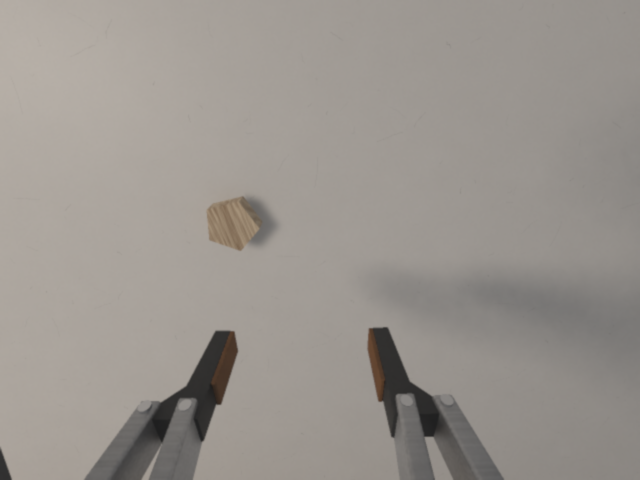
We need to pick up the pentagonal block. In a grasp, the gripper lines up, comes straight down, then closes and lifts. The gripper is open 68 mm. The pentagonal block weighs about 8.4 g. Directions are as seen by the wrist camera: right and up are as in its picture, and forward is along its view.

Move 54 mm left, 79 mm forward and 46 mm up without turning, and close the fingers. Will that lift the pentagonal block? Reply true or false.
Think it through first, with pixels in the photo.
Open fingertips: (198, 247) and (283, 245)
Their height above the table: 4 mm
Way in: clear.
The fingers overlap it by 10 mm from their tips.
They meet a corner or a slope.
That's too steep for friction to hold.
Answer: false
